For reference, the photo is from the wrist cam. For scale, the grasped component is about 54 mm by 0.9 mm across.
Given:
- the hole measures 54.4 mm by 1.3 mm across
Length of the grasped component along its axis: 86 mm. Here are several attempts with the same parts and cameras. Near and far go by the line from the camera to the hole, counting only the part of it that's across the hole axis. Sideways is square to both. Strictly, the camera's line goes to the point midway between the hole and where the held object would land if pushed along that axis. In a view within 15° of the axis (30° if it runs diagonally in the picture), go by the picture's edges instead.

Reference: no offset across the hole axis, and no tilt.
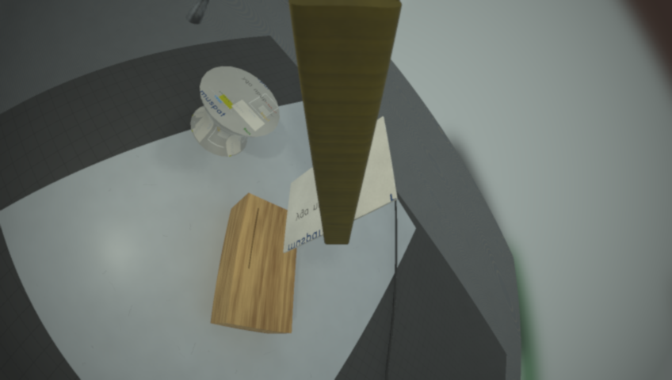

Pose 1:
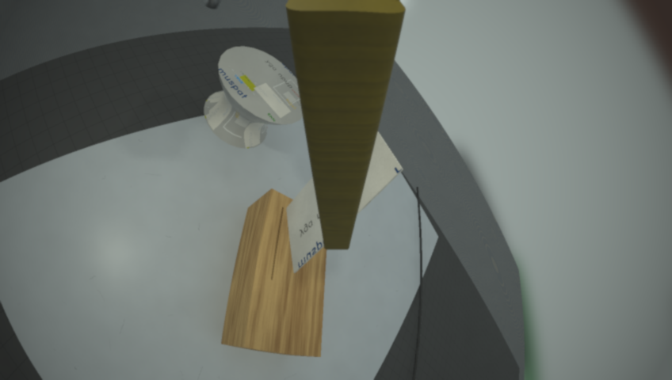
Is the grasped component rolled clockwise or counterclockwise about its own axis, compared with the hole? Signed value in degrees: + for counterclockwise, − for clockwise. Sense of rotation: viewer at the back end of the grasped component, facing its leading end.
3

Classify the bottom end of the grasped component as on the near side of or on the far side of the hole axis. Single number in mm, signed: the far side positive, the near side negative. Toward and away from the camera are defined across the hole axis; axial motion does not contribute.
2.1

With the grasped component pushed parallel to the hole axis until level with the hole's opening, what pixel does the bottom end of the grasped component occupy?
[280, 242]

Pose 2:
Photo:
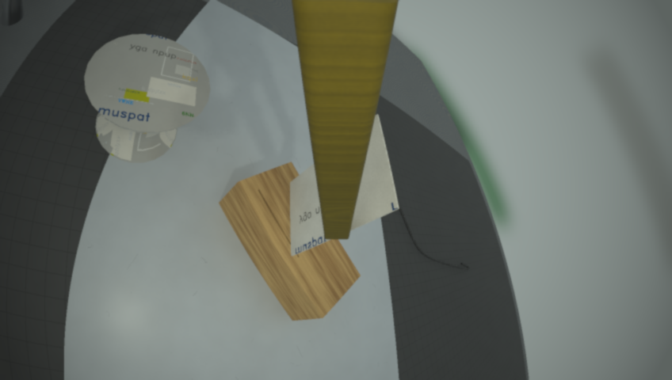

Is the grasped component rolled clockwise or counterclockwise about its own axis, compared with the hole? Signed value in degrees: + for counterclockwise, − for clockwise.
-37

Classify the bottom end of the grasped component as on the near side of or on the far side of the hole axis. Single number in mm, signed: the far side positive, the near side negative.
5.2

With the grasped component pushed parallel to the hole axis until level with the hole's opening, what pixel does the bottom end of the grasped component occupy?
[283, 221]

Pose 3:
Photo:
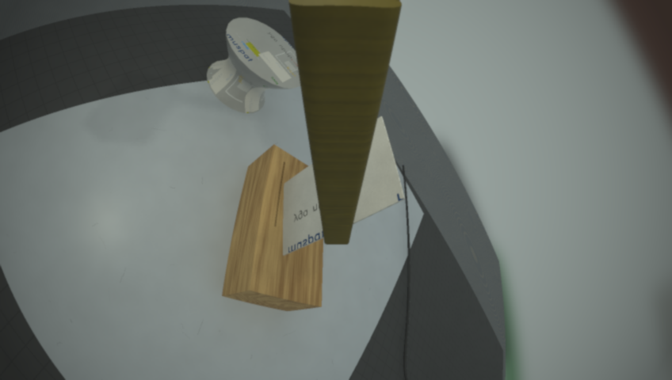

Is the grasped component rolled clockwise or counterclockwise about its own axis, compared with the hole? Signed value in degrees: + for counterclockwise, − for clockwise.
4

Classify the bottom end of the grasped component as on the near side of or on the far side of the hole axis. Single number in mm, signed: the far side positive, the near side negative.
-10.8

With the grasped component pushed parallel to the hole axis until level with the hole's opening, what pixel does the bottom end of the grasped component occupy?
[282, 218]

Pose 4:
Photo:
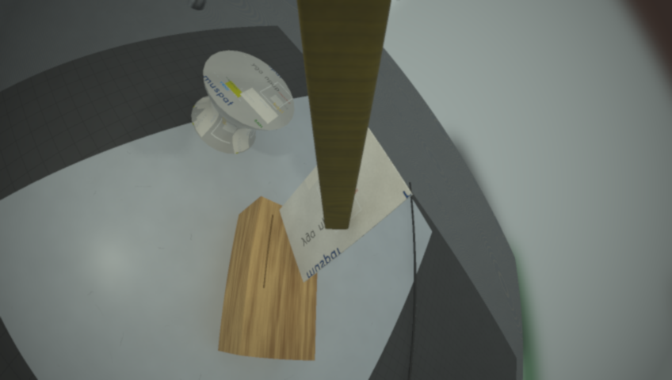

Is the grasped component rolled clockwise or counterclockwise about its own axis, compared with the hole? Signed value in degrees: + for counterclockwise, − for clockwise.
16

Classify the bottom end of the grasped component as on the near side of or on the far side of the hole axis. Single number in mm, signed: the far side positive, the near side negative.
6.0

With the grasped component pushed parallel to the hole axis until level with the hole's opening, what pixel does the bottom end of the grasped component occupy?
[276, 250]

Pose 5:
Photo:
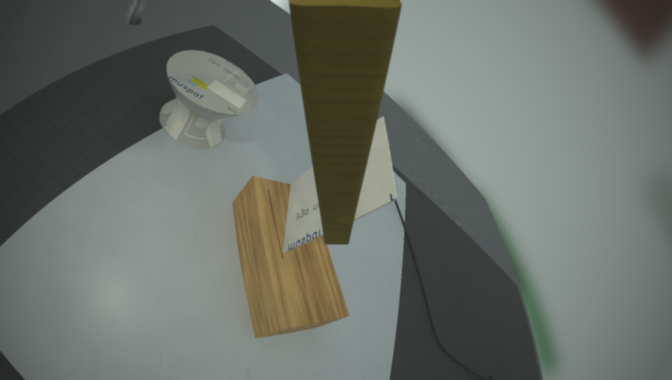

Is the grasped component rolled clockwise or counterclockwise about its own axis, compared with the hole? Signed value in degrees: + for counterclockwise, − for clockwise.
-15

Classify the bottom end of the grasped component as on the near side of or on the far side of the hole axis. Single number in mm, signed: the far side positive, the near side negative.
3.3

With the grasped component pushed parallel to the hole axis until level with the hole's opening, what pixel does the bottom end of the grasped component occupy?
[279, 222]

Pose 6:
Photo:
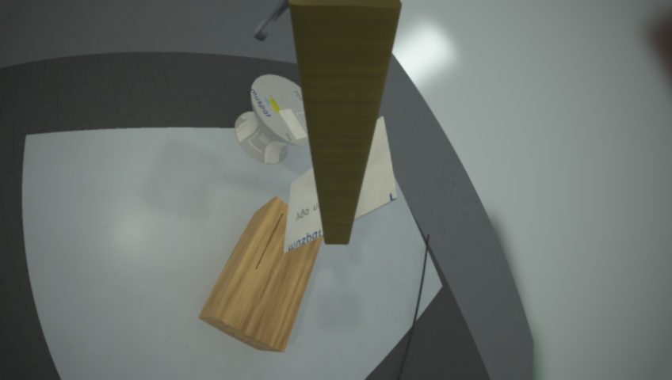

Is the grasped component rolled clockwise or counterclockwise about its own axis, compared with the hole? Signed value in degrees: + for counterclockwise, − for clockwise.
18

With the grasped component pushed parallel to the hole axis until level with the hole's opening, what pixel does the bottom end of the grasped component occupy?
[265, 229]

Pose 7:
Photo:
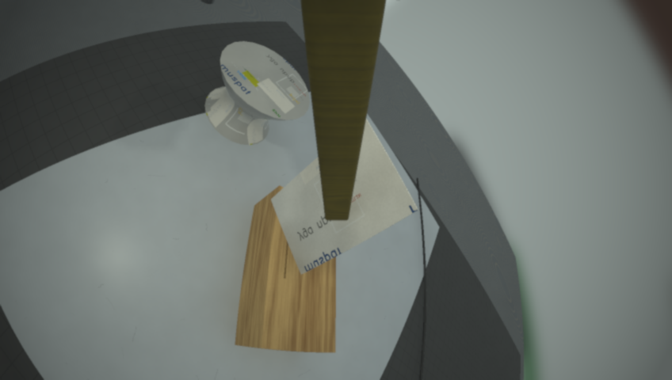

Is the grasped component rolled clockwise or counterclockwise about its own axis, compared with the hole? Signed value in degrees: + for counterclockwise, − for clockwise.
28

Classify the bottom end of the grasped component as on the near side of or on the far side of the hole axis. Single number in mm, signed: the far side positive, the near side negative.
-3.3

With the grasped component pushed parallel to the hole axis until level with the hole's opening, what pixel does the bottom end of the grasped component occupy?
[282, 237]
